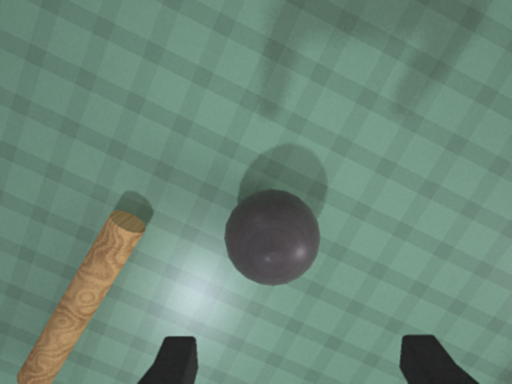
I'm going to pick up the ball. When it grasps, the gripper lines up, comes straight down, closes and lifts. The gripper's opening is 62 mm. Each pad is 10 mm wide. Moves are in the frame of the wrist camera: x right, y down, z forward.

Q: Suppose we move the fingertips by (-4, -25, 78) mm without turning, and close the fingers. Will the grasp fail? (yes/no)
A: no
